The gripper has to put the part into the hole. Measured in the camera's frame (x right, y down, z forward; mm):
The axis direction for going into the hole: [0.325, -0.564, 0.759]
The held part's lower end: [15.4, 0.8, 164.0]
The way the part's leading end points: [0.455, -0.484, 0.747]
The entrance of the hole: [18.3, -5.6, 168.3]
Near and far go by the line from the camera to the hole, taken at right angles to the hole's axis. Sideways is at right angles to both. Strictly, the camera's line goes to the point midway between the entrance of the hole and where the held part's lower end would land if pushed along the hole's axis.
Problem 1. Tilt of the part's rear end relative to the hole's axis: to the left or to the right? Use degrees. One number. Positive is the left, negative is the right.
9

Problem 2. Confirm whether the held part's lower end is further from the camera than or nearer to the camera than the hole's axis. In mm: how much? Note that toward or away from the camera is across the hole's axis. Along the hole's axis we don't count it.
further, 3 mm

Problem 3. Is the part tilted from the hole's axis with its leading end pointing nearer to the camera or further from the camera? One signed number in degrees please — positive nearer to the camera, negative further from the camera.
-1
